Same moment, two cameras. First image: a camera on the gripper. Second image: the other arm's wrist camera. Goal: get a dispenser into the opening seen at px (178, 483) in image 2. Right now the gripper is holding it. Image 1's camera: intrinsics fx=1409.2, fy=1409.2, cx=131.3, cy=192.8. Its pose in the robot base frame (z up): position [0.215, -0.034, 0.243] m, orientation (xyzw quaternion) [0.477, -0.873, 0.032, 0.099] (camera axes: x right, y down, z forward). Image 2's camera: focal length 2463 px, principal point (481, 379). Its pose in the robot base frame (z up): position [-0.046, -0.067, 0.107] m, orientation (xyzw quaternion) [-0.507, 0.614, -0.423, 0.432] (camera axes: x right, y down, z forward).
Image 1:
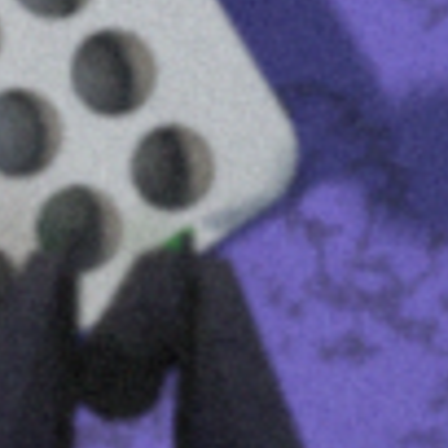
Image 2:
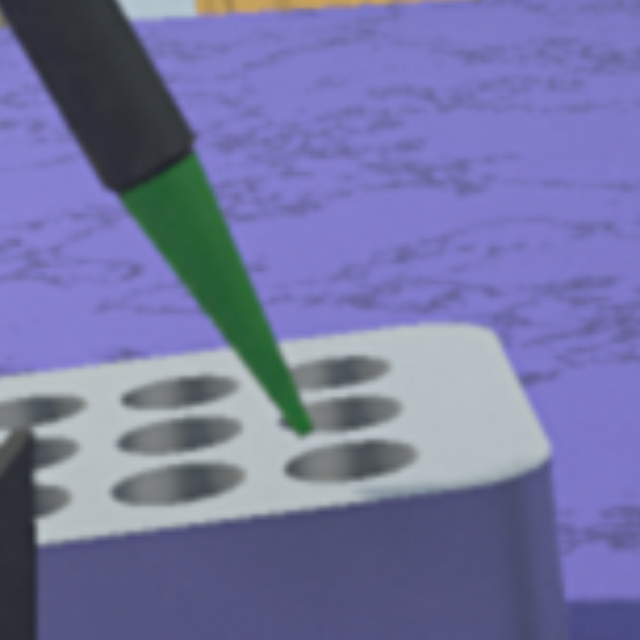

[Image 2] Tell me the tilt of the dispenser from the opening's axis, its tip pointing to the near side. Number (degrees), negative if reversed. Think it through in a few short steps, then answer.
If it were straight, the dispenser would be seen about 74° from end-on
It's seen about 77° from end-on
Its back end leans 77 - 74 = 3° to the far side, so its tip points to the near side
So: 3
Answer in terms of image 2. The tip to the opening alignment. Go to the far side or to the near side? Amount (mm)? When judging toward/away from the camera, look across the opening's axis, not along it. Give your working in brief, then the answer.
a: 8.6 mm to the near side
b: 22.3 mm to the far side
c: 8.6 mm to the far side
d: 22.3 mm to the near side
Tip at (307, 434), opening at (178, 483)
Gap along the axis ≈ 5.7 mm
Pushed straight in, it lands at (314, 491)
Its miss has a component of 26.7 px to the near side
Scale that way ≈ 3.12 px/mm
Offset = 26.7 / 3.12 = 8.6 mm
So: c
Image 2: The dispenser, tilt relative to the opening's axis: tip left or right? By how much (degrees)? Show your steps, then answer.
Tip at (307, 434)
30 mm back along its center line: (146, 156)
If it were straight, that would be at (267, 119)
The difference has a component of 125.0 px left
At about 11.06 px/mm, that's 125.0 / 11.06 = 11.3 mm
Its back end leans asin(11.3 / 30) = 22° that way, so its tip points right
So: right, 22°
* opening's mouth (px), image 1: (79, 229)
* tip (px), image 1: (188, 231)
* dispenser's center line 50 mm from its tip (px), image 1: (140, 331)
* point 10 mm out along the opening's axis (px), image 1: (91, 233)
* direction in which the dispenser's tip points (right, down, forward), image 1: [0.15, -0.20, 0.97]
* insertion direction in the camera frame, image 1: [-0.20, -0.04, 0.98]
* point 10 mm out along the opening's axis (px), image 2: (164, 385)
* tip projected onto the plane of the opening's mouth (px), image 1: (179, 228)
